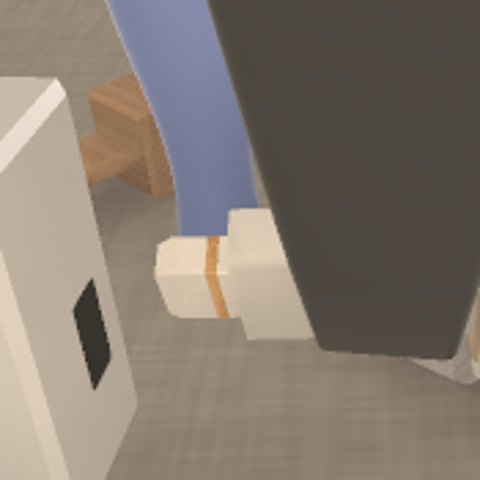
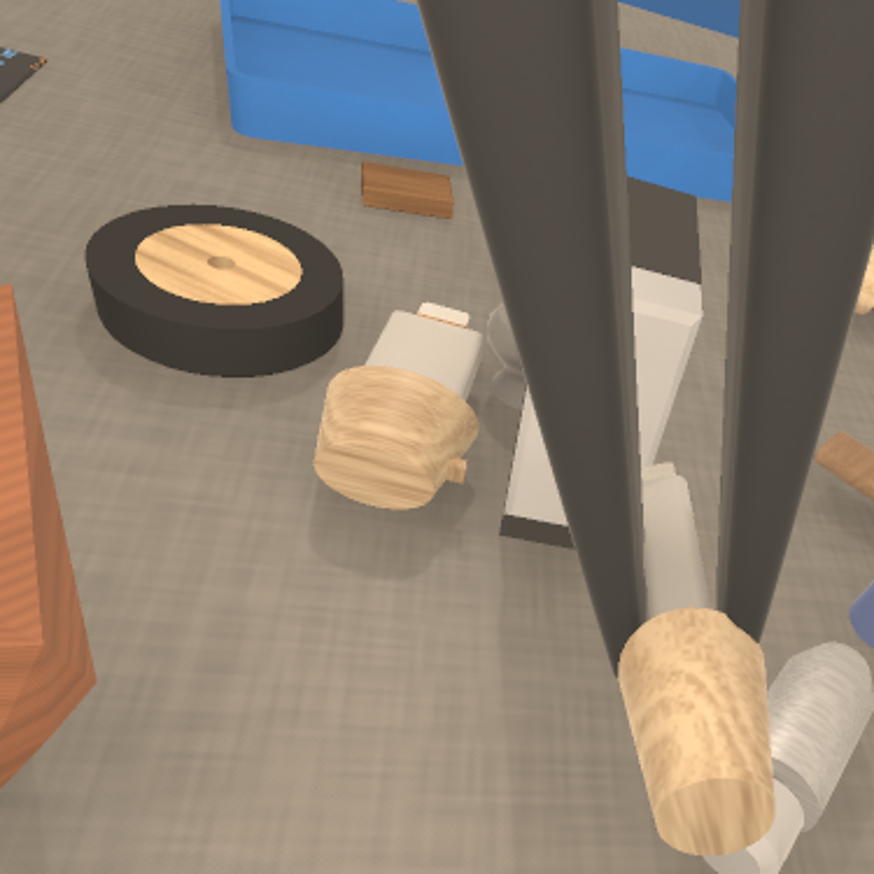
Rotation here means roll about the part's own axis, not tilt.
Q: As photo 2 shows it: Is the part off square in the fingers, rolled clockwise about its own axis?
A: No
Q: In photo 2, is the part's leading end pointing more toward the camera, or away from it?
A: Away
